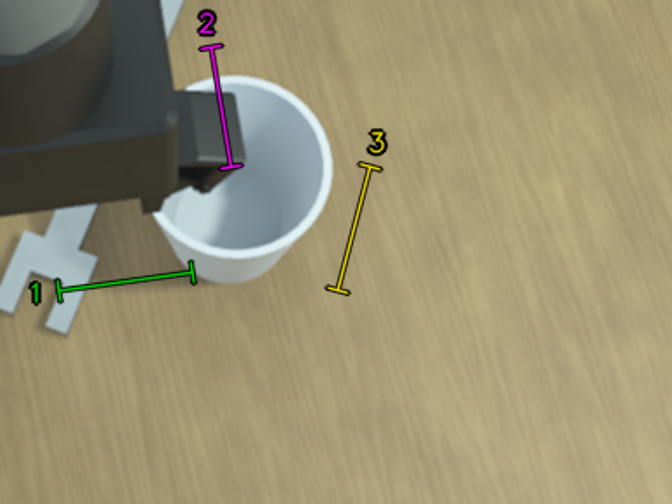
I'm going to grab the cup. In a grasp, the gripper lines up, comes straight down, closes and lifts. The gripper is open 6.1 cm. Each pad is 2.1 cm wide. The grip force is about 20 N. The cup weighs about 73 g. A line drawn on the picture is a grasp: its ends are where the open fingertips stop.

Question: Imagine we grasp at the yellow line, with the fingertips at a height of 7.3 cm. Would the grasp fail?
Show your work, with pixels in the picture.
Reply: Open fingertips: (337, 290) and (370, 166)
Way in: clear.
Between the pads: nothing. They close 0.5 cm to the side of it.
Answer: Yes
